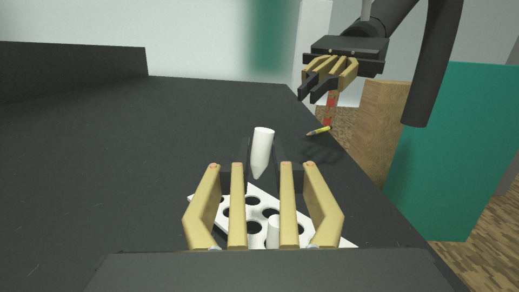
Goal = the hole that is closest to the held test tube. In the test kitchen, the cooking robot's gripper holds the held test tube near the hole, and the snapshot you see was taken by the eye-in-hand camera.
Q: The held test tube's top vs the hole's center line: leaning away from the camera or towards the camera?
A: away

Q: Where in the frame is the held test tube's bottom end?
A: [255, 178]

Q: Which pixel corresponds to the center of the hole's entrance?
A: [252, 224]

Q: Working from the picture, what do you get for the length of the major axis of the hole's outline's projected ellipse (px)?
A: 21 px

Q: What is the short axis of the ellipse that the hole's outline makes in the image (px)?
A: 15 px

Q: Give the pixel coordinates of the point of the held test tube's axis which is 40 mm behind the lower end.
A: [264, 133]

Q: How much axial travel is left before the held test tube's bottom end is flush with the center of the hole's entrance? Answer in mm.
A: 51.8 mm

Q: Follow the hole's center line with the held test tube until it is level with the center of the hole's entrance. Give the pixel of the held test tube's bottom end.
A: [252, 225]

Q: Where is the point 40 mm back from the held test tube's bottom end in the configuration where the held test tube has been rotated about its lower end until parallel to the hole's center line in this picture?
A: [258, 134]
